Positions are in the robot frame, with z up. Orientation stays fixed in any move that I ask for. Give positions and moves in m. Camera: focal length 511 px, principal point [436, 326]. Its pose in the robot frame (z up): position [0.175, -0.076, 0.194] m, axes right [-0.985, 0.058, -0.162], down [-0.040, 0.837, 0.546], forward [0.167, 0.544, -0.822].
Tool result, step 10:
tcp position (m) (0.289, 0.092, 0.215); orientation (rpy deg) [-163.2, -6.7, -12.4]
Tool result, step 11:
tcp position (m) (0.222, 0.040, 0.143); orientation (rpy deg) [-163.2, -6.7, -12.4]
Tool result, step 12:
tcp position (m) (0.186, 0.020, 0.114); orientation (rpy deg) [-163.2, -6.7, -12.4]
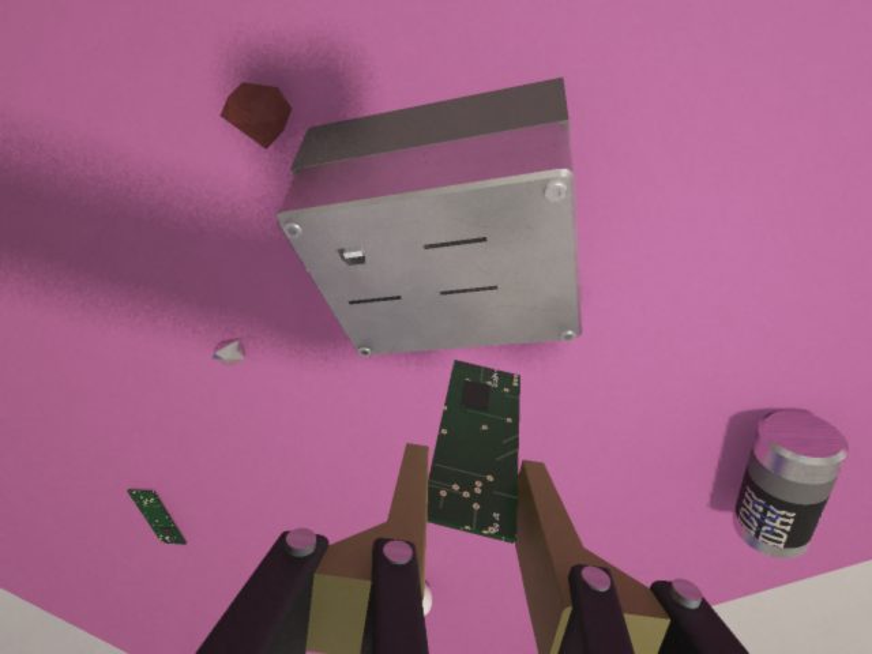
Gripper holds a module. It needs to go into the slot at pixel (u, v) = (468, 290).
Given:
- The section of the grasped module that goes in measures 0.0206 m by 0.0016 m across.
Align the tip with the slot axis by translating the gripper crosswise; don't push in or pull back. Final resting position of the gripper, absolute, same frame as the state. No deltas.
(0.194, 0.024, 0.113)
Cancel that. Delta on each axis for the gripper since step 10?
(-0.103, -0.072, -0.101)
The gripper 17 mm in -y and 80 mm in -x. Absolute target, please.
(0.106, 0.003, 0.114)
